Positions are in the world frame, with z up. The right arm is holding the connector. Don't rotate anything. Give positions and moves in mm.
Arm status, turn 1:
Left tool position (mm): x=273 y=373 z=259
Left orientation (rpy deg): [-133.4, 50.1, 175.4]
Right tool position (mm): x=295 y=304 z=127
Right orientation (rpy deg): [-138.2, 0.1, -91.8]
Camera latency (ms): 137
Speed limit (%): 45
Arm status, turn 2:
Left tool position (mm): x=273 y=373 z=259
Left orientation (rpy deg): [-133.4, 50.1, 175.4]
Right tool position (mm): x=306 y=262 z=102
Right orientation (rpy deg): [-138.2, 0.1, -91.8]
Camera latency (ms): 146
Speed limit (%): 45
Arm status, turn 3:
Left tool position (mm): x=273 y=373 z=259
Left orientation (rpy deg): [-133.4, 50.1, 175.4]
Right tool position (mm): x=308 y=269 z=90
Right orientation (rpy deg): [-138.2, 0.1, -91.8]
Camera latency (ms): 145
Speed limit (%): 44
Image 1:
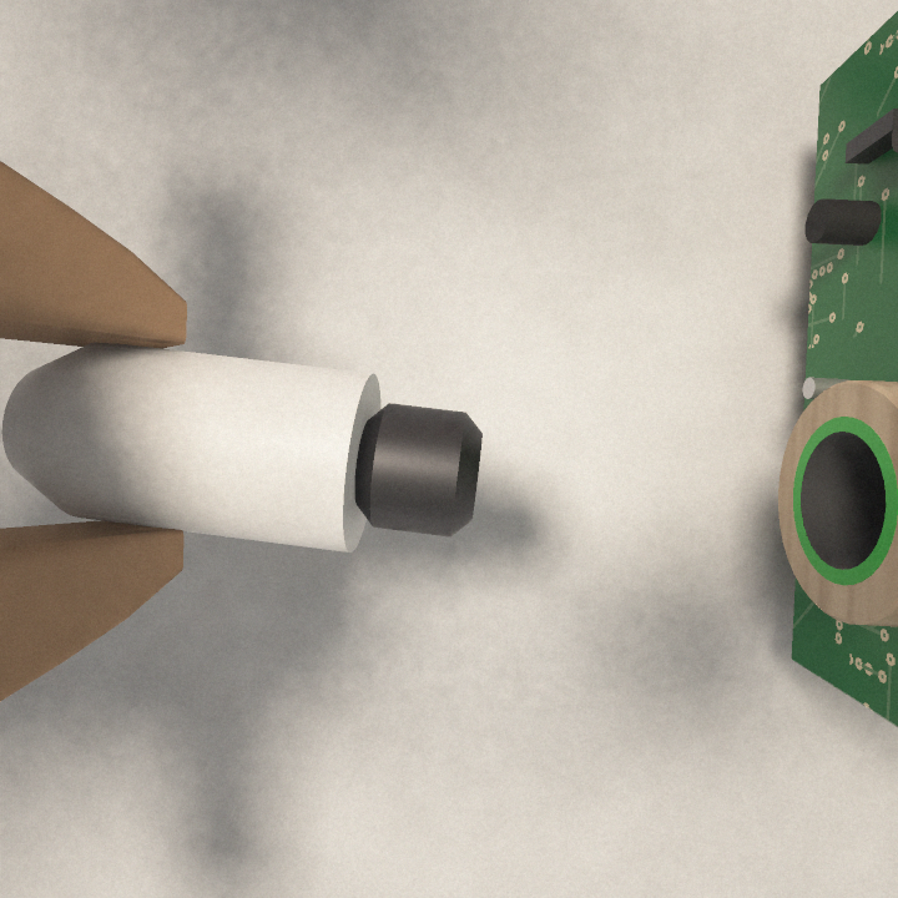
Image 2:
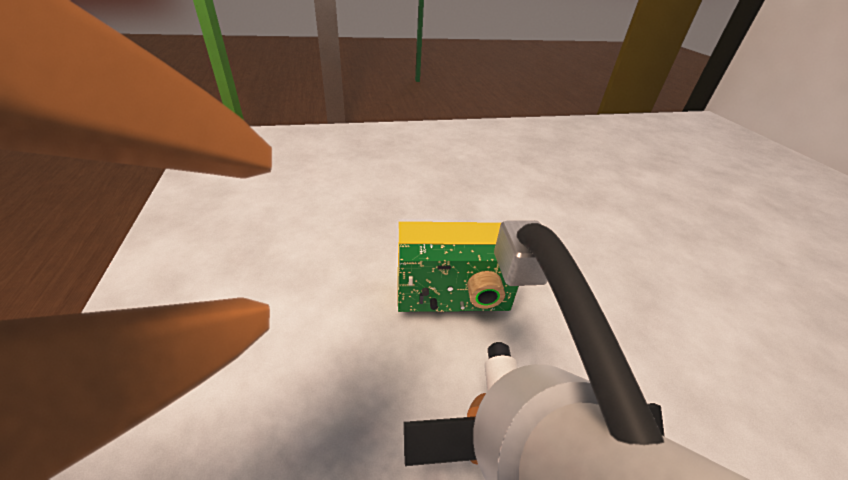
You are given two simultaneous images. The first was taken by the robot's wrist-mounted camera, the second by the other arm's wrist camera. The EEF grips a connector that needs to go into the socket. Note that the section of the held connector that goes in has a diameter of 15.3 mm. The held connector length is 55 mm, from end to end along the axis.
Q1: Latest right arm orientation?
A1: [-138.2, 0.1, -91.8]
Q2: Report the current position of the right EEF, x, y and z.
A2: x=308 y=269 z=90
